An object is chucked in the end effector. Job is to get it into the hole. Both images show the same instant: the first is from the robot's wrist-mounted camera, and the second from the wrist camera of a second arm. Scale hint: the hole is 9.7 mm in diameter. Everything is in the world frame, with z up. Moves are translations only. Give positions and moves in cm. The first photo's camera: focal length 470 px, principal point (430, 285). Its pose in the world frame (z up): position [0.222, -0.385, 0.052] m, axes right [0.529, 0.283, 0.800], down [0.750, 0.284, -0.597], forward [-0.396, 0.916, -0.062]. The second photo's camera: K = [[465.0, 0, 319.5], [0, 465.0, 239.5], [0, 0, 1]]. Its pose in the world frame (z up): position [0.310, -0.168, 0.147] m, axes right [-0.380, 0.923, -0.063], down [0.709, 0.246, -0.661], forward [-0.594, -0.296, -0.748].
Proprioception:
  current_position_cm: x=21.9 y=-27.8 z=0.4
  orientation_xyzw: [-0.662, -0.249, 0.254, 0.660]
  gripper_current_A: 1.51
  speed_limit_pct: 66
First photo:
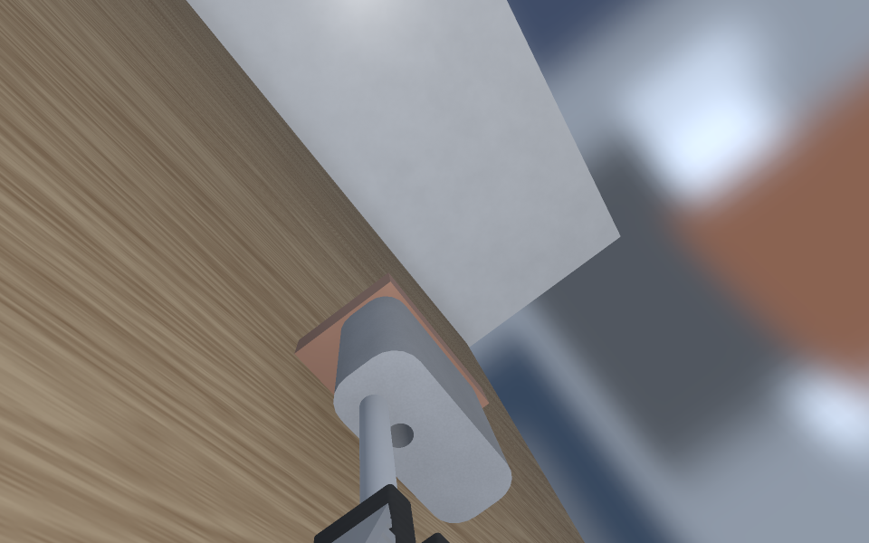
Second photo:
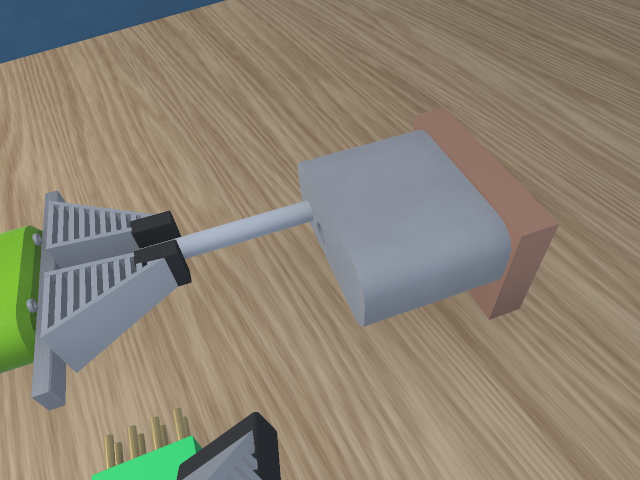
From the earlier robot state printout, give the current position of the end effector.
x=21.9 y=-27.8 z=0.4
